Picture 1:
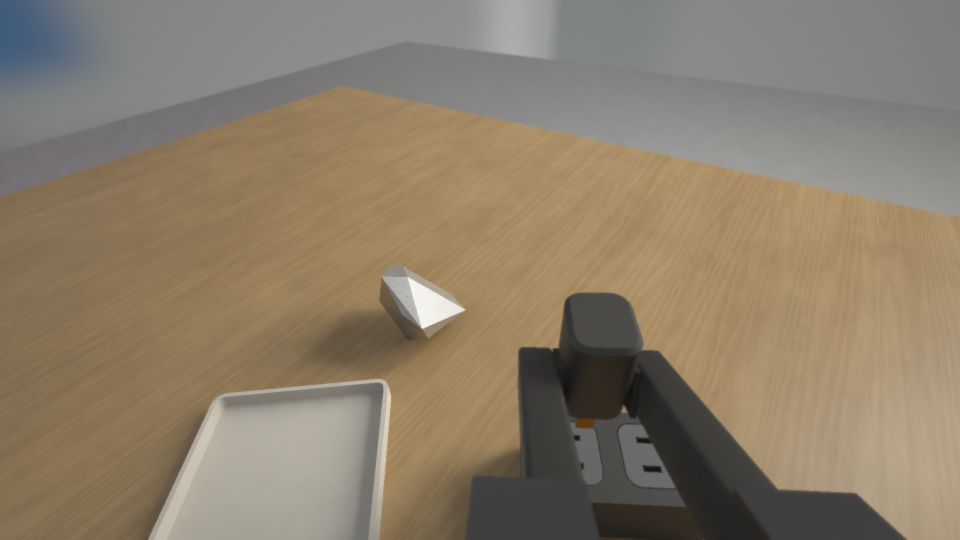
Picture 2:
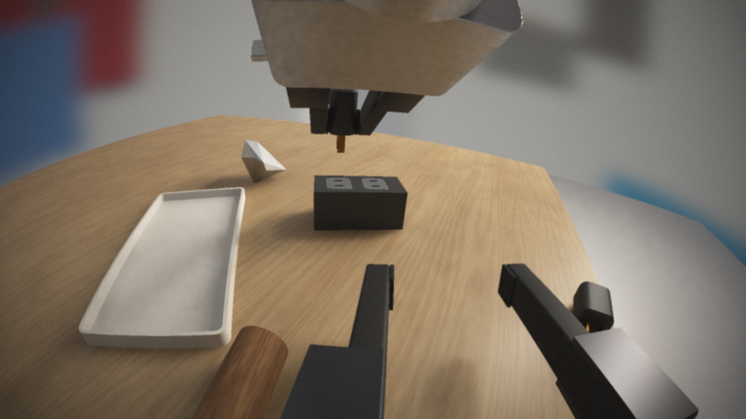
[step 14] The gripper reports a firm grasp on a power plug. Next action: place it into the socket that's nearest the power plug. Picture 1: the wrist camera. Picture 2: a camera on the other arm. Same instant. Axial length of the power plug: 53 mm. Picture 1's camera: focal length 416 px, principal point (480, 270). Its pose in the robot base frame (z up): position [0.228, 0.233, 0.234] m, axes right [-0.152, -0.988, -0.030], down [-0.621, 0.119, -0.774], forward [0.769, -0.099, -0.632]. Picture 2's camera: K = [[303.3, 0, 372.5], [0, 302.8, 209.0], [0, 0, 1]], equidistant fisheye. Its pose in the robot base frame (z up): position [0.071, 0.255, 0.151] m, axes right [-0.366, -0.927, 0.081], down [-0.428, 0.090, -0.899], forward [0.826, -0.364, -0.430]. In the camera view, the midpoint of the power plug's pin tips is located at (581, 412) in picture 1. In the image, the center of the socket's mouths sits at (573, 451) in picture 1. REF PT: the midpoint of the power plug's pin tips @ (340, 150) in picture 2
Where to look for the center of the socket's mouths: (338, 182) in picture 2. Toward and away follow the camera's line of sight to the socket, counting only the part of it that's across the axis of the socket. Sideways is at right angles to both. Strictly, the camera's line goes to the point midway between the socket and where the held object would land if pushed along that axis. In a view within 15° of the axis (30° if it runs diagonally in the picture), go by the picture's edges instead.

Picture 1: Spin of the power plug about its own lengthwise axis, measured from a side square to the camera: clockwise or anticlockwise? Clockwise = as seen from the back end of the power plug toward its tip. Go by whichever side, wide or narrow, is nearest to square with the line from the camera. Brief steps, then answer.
Across its tip, its midline runs from (573, 412) to (589, 412)
Square to the camera, that would run from (573, 409) to (589, 414)
So it's rolled about 18° anticlockwise
So: Anticlockwise
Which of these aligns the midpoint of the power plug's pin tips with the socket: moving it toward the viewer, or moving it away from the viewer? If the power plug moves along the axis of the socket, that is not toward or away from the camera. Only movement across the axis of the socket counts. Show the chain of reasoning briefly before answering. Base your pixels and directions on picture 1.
Picture 1: tip at (581, 412), socket at (573, 451)
Picture 2: tip at (340, 150), socket at (338, 182)
Let g be the gap along the axis, d the offset away from picture 1's camera, and s the offset to the right in picture 1
s ≈ 0.0 mm
In picture 1 it looks 14.9 mm out along the axis: 0.48 g + 0.88 d = 14.9
In picture 2 it looks 27.8 mm out along the axis: 0.93 g + 0.35 d - 0.08 s = 27.8
Solving: g = 29.6 mm, d = 0.8 mm
So: Toward
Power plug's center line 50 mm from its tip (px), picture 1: (600, 325)
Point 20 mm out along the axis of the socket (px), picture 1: (578, 426)
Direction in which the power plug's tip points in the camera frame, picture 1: [0.03, 0.77, 0.63]
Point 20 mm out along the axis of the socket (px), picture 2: (339, 161)
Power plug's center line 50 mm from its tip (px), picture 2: (343, 92)
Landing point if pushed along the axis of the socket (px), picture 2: (338, 182)
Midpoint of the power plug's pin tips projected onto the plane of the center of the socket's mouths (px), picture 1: (573, 449)
